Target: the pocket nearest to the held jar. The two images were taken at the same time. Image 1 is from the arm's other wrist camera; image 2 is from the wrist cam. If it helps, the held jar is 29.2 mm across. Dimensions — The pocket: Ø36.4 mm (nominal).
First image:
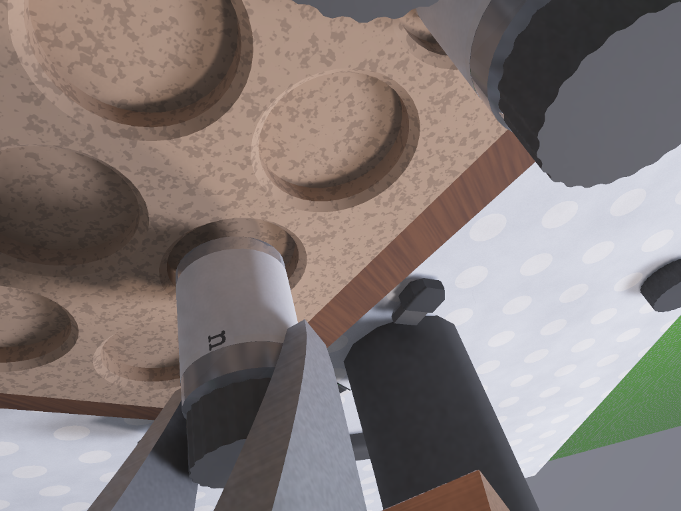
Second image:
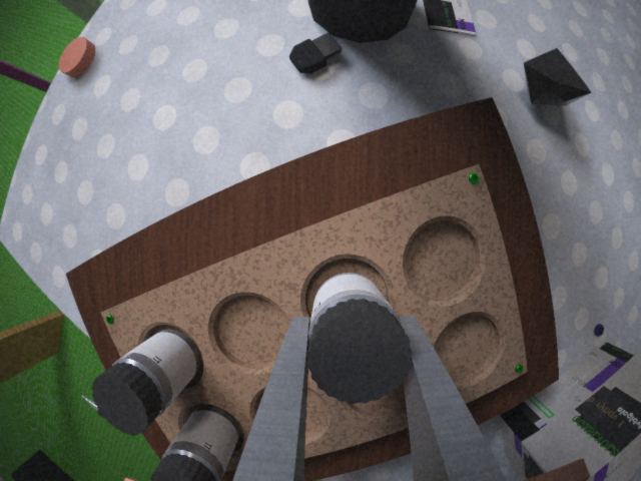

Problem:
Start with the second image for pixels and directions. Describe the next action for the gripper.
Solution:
It's lined up and straight, so guide it straight in.
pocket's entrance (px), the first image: (235,270)
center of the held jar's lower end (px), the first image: (230,268)
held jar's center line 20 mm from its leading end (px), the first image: (239,328)
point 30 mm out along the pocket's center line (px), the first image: (249,364)
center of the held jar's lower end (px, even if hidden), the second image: (348,305)
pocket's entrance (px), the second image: (347,301)
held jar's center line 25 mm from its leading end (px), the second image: (352,324)
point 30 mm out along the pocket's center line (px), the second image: (352,323)
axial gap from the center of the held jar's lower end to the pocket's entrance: 0.2 mm
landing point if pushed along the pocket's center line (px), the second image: (348,305)
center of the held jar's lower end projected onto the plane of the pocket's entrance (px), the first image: (230,267)
